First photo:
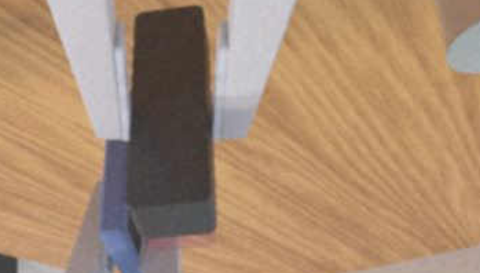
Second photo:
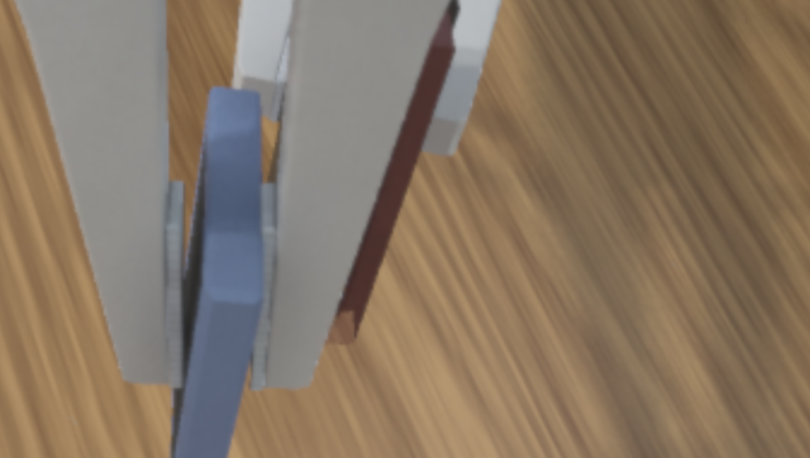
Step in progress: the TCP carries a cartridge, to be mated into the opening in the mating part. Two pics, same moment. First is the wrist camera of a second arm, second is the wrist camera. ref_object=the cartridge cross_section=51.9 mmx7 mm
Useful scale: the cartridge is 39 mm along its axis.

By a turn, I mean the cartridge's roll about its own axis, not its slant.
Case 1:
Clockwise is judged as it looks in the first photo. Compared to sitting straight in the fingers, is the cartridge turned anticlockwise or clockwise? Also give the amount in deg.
Anticlockwise, 6°
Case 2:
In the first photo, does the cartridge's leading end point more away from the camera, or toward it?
Toward
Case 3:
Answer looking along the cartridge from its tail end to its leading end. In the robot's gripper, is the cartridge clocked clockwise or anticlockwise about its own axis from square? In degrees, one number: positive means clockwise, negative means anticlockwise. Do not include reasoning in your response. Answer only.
6
